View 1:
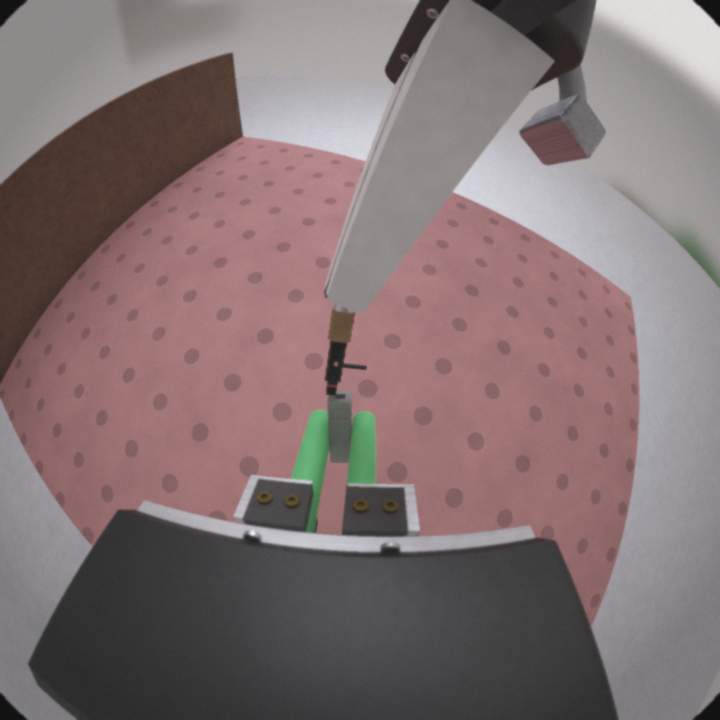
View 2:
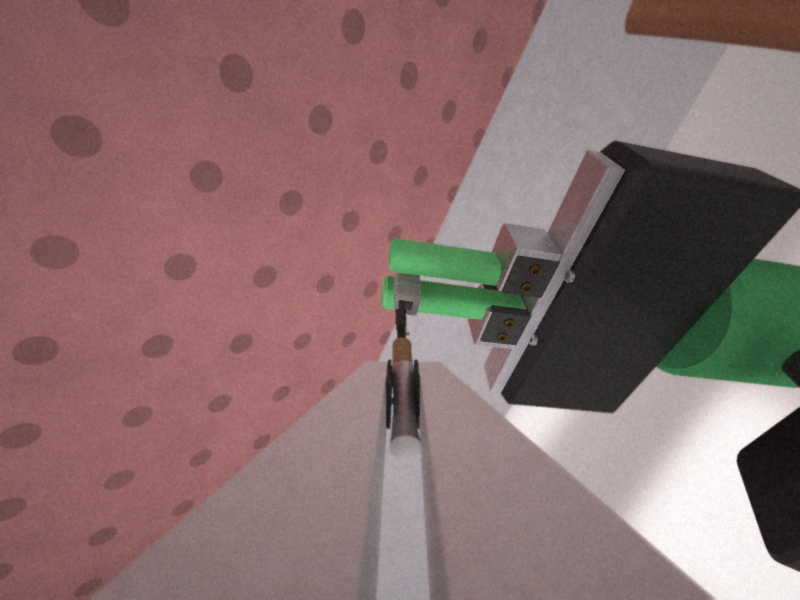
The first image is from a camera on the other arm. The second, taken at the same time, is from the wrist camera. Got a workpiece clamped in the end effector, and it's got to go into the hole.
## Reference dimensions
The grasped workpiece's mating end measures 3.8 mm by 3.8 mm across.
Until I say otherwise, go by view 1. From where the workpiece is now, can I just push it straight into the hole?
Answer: Not yet. Tilt the workpiece's back end 9.4° left, pivoting on its tip. Roll it 10.6° clockwise, as seen from its back end. Move the workpiece 4 mm right and 2 mm towards the camera. Then guide it straight in.
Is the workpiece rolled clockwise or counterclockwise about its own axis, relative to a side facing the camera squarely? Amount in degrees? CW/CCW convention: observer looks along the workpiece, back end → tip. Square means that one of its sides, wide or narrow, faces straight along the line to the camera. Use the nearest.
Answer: Hard to tell from this view: somewhere between 0.0° and 48.0° counterclockwise. I'd look again from closer, or from another side.
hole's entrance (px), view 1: (340, 396)
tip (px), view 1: (330, 393)
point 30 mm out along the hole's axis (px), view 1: (339, 318)
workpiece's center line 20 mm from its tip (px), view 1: (338, 344)
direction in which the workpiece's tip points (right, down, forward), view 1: [-0.18, 0.92, 0.36]
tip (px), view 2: (400, 313)
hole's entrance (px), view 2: (406, 305)
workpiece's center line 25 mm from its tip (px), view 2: (402, 354)
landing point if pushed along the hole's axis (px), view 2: (400, 312)
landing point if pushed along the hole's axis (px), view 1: (330, 394)
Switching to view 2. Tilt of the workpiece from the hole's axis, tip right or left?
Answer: left
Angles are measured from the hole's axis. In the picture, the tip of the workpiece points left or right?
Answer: left
